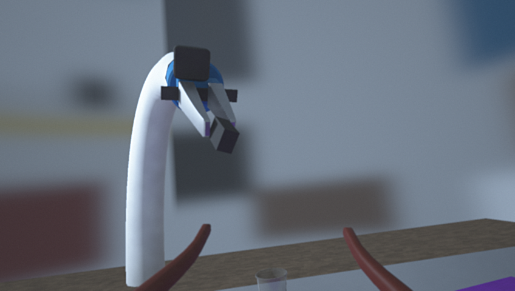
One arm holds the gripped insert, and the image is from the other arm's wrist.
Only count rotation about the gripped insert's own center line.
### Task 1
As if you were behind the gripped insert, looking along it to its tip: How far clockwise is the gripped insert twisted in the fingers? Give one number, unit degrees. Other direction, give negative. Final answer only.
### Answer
-17
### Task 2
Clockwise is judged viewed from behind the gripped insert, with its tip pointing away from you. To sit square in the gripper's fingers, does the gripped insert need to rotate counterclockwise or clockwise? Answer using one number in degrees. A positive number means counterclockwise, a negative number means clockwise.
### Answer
-17
